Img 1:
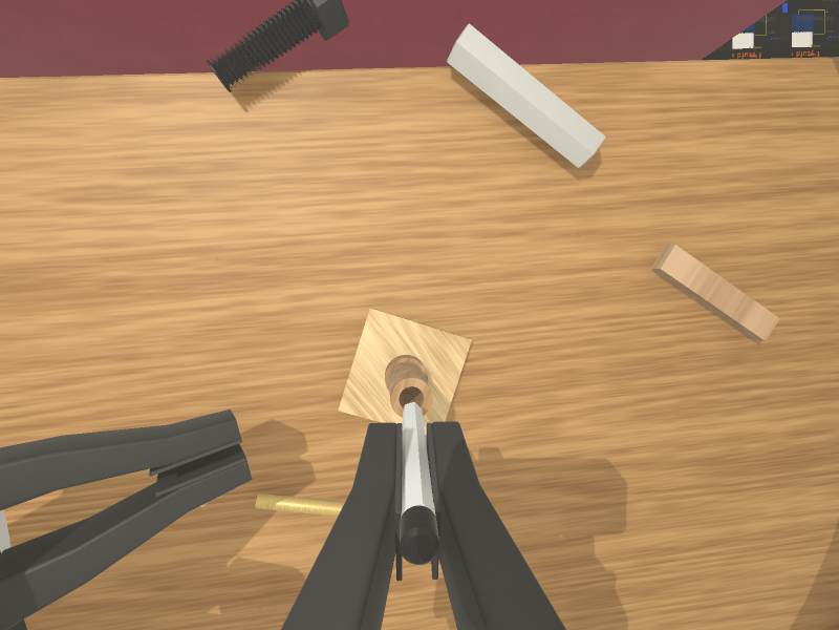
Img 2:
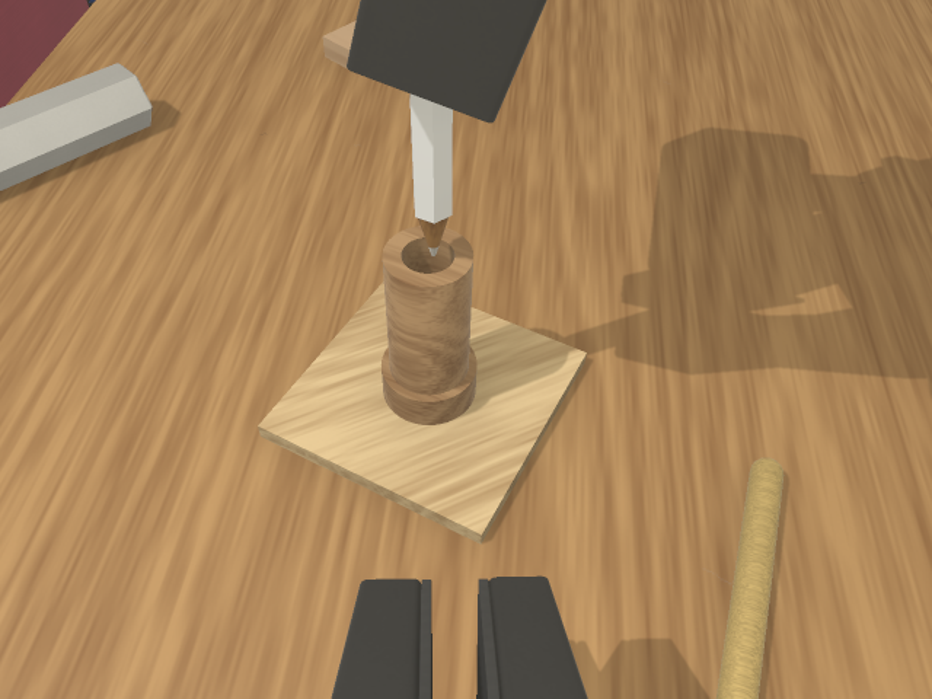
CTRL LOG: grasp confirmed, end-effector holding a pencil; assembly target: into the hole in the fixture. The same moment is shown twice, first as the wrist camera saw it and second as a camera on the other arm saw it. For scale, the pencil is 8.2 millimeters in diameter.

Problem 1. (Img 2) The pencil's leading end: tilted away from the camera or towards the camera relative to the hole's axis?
away
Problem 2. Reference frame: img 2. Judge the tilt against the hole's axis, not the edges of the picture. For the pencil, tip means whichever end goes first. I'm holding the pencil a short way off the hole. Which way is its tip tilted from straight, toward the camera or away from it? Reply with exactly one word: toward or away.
away
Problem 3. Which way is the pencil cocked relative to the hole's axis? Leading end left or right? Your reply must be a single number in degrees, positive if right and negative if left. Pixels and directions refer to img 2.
+1
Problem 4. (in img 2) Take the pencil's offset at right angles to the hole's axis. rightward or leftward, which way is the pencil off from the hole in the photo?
rightward
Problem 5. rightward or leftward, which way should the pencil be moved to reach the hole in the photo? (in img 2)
leftward
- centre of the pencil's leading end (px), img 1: (411, 401)
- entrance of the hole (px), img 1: (411, 398)
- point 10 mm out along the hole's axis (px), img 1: (413, 405)
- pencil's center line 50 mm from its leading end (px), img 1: (414, 450)
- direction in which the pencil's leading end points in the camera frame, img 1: [-0.04, -0.09, 1.00]
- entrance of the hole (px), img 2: (428, 255)
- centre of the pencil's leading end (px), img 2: (433, 255)
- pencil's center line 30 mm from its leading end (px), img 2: (431, 137)
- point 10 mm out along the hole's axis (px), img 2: (427, 217)
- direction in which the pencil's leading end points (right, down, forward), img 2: [-0.02, 0.61, 0.79]
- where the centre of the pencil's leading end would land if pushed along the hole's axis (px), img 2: (433, 255)
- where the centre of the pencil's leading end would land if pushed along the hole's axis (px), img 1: (411, 401)
